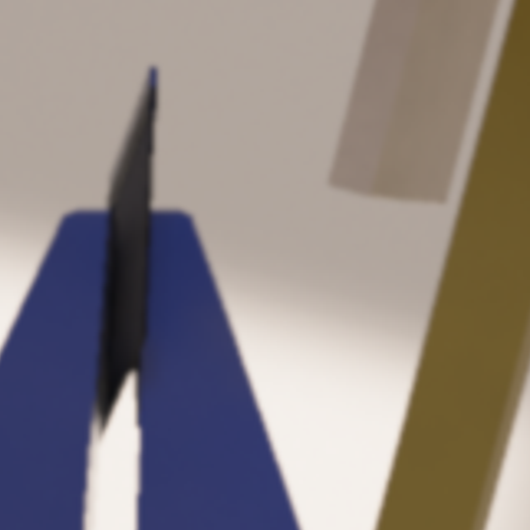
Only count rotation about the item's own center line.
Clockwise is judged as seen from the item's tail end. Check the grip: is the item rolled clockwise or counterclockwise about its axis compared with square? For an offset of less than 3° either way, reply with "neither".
clockwise

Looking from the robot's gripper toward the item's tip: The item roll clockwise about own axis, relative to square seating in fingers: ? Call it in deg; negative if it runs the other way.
+18

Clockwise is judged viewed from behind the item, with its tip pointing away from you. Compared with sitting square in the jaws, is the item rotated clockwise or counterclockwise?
clockwise
